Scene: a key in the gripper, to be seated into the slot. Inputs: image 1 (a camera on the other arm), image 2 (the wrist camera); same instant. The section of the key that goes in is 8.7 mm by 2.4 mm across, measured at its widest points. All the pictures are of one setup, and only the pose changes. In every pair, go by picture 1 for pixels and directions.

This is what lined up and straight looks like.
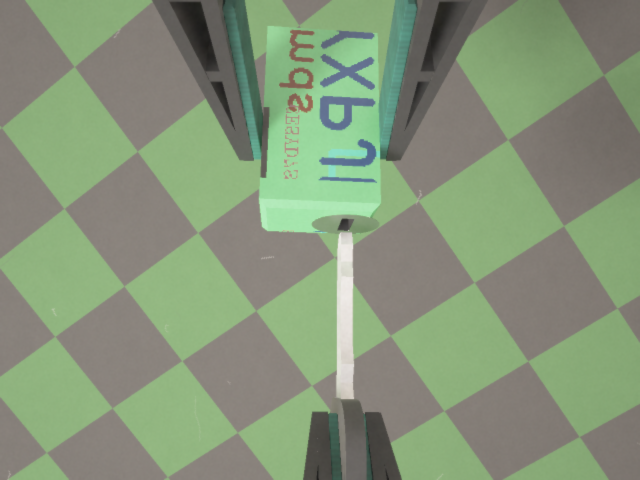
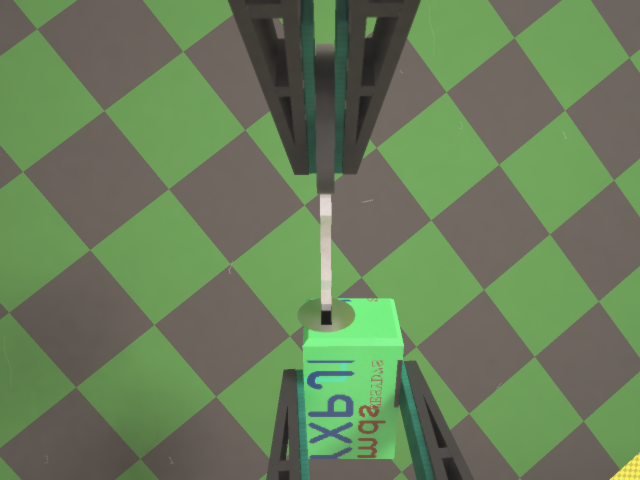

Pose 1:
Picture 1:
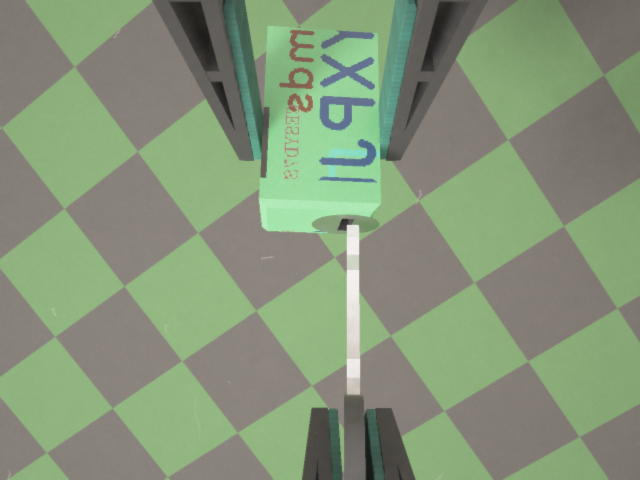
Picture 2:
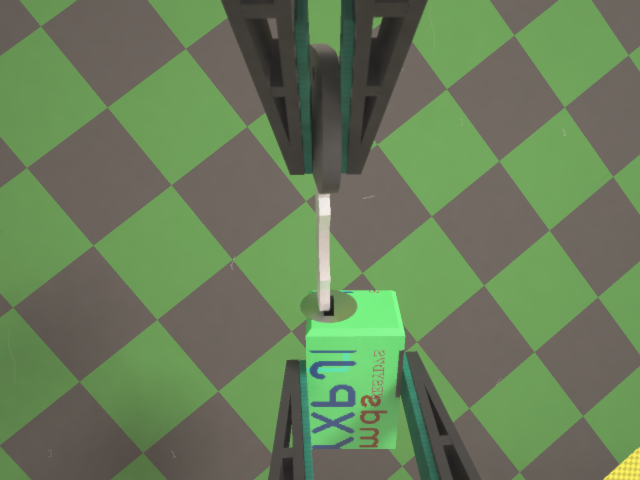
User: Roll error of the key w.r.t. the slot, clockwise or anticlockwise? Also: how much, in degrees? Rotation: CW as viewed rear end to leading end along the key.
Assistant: 7.7° anticlockwise
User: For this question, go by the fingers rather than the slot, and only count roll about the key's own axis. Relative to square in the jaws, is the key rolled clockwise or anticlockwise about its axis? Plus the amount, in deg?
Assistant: 7.7° anticlockwise
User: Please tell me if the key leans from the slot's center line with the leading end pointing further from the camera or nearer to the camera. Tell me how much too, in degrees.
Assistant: 0.0°
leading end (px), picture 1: [352, 226]
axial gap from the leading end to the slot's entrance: 1.2 mm

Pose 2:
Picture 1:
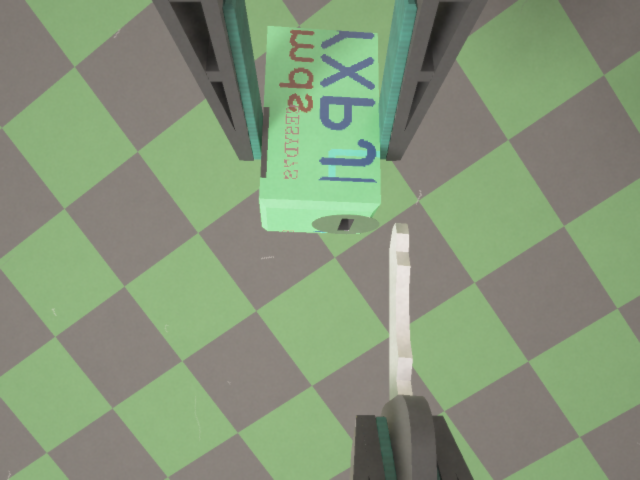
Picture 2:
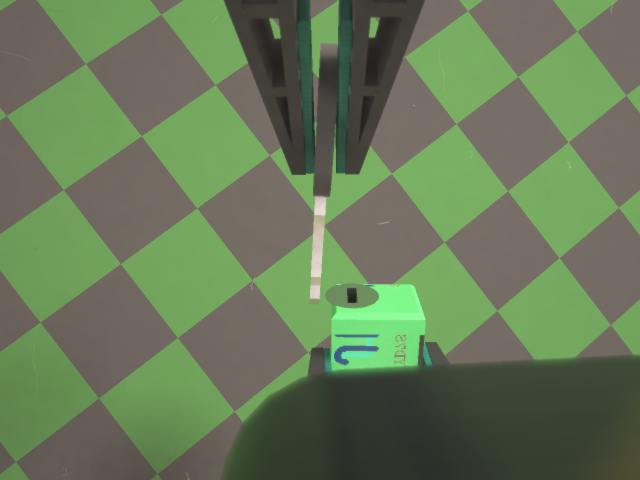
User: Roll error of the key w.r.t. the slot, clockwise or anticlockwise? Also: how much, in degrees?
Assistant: 1.0° anticlockwise
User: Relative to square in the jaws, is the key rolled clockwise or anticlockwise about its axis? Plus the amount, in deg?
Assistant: 0.4° clockwise
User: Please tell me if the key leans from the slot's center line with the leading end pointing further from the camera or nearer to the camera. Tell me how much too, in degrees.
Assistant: 11.2° further
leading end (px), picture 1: [399, 226]
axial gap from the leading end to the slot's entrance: 2.3 mm
